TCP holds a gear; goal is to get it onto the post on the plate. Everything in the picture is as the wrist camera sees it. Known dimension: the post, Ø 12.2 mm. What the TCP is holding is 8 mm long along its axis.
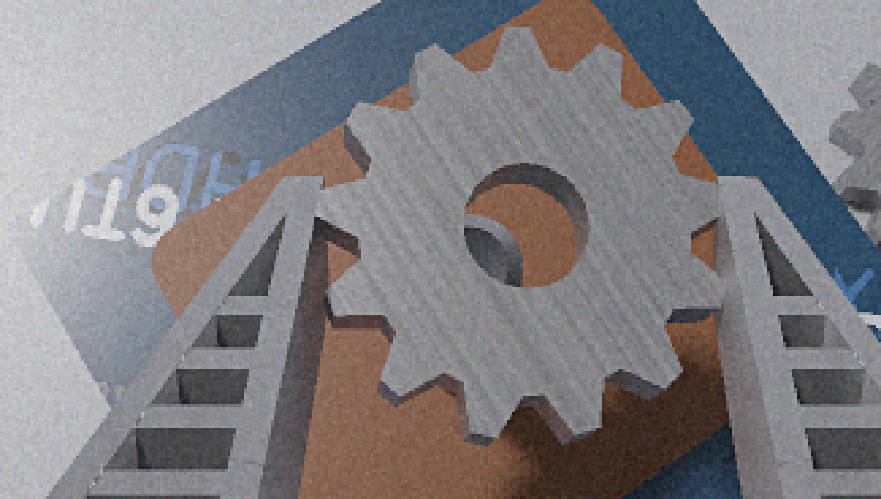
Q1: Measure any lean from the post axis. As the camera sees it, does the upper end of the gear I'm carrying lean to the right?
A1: Yes
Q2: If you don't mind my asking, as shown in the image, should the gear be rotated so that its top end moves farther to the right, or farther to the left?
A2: Its top end should move 5° farther to the left.
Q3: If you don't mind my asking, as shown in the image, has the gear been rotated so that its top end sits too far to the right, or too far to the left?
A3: Its top end sits 5° too far to the right.
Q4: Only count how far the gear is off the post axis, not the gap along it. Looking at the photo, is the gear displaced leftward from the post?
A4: No
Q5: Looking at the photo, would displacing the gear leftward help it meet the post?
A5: Yes
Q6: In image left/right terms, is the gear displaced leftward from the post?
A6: No
